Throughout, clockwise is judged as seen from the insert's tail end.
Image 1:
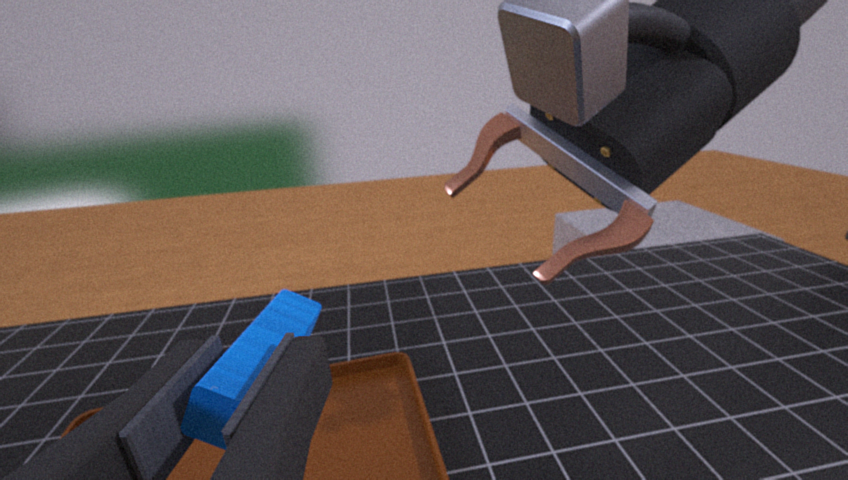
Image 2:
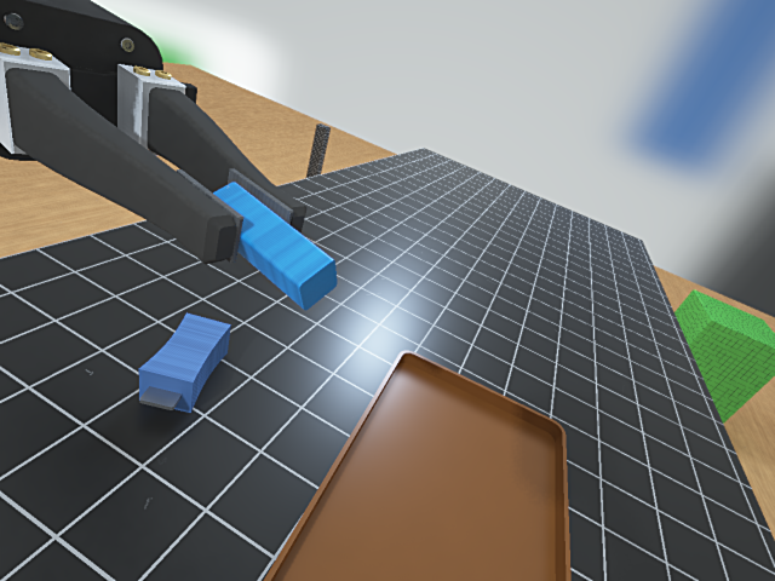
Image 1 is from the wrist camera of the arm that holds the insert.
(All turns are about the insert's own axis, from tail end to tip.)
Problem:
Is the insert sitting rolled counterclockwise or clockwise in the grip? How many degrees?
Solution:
clockwise, 28°
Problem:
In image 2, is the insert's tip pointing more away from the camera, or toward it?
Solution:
toward
